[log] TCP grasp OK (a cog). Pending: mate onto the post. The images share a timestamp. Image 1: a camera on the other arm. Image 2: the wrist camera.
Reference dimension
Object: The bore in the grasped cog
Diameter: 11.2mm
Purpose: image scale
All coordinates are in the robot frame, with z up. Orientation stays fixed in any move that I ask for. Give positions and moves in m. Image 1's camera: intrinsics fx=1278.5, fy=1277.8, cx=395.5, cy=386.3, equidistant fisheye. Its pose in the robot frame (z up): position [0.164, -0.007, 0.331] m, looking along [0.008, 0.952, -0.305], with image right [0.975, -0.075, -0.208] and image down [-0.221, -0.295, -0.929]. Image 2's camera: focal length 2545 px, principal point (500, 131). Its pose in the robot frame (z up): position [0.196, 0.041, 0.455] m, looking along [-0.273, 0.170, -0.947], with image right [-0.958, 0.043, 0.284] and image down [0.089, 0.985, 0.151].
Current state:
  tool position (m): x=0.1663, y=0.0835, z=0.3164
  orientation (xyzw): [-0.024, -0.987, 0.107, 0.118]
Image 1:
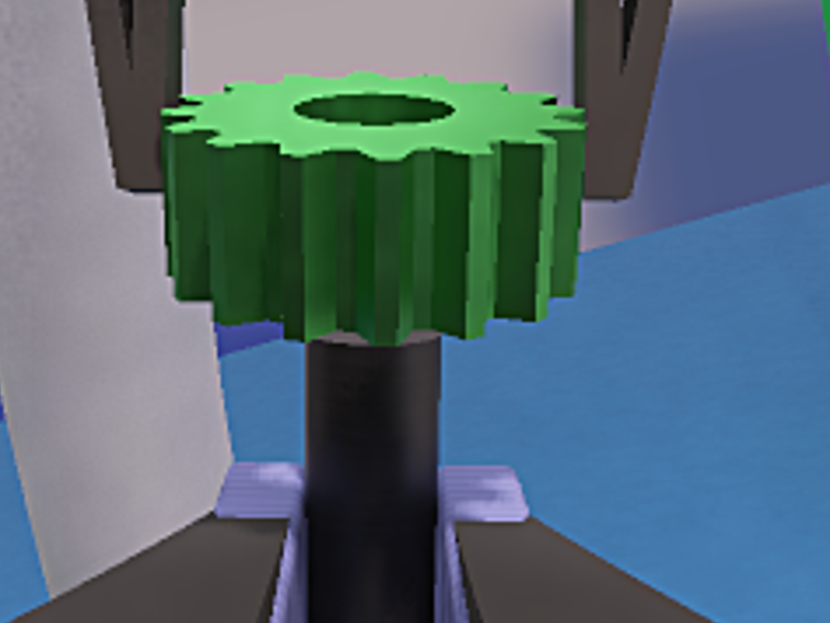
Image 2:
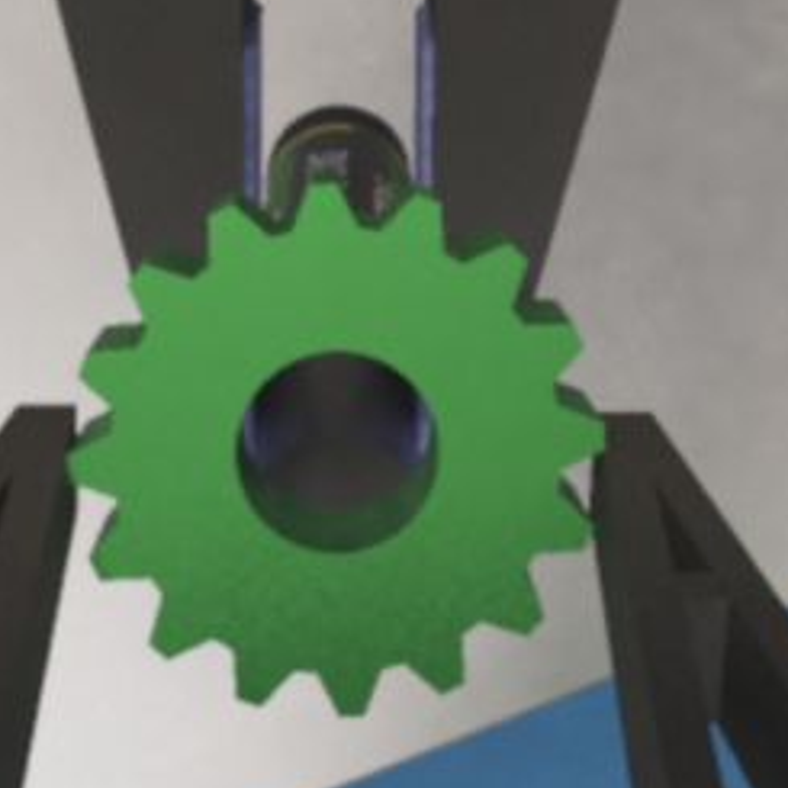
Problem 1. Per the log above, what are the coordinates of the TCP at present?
x=0.1663, y=0.0835, z=0.3164
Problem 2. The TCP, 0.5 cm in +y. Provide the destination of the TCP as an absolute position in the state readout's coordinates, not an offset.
x=0.1663, y=0.0885, z=0.3164
